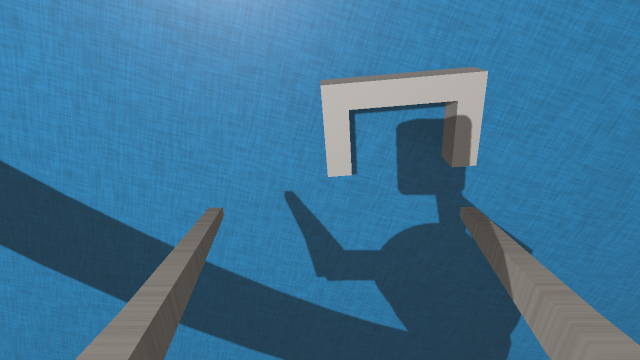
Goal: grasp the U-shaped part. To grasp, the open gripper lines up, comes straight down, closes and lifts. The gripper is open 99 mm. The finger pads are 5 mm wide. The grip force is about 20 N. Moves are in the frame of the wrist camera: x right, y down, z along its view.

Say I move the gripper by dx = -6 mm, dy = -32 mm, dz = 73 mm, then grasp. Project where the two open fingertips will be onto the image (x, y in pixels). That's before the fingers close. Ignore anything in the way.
(247, 149) and (402, 149)

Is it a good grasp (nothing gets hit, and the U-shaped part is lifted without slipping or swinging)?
Yes.

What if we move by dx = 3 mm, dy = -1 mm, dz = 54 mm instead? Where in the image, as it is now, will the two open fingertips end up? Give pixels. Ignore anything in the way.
(255, 200) and (426, 200)

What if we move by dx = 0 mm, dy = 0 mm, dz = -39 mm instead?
(185, 222) and (515, 222)

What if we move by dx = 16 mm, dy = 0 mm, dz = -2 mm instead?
(259, 211) and (500, 211)

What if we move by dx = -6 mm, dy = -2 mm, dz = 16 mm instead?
(220, 202) and (432, 202)
